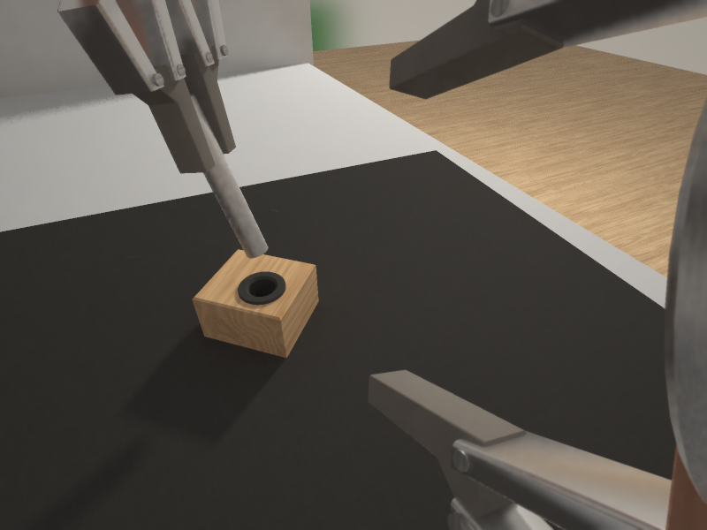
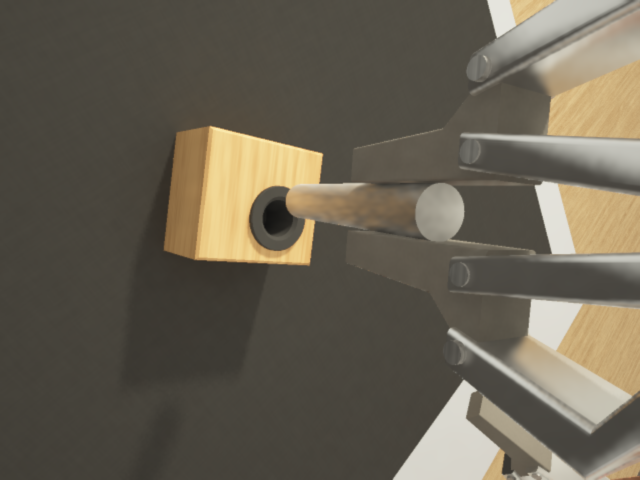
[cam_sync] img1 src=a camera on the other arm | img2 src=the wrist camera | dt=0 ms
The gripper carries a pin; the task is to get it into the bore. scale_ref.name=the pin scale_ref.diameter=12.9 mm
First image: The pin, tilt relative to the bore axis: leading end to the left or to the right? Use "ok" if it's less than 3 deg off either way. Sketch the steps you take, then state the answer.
Leading end at (257, 251)
50 mm back along its center line: (216, 171)
If it were straight, that would be at (242, 169)
The difference has a component of 25.6 px to the left
At about 2.08 px/mm, that's 25.6 / 2.08 = 12.3 mm
Its back end leans asin(12.3 / 50) = 14° that way, so its leading end points to the right
=> Right

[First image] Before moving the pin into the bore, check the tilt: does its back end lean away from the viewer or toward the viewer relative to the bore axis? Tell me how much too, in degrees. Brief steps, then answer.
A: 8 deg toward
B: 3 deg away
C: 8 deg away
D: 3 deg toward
If it were straight, the pin would be seen about 55° from end-on
It's seen about 63° from end-on
Its back end leans 63 - 55 = 8° away from the viewer, so its leading end points toward the viewer
=> C

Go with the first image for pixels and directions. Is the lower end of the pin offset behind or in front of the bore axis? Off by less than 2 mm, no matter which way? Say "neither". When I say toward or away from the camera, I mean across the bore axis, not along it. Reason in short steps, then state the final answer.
The first image: leading end at (257, 251), bore at (261, 286)
The second image: leading end at (301, 201), bore at (280, 218)
Let g be the gap along the axis, d the offset away from the first image's camera, and s the offset to the right in the first image
s ≈ 1.1 mm
In the first image it looks 19.7 mm out along the axis: 0.77 g + 0.64 d = 19.7
In the second image it looks 7.5 mm out along the axis: 0.57 g - 0.46 d + 0.69 s = 7.5
Solving: g = 18.6 mm, d = 8.4 mm
=> Behind
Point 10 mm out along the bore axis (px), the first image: (259, 272)
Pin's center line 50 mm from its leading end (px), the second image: (363, 206)
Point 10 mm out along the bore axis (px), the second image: (294, 220)
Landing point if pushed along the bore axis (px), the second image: (274, 199)
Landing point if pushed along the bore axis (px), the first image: (261, 276)

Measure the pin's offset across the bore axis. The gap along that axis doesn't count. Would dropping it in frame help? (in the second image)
Yes

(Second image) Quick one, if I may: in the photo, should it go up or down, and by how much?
Down, 7.7 mm
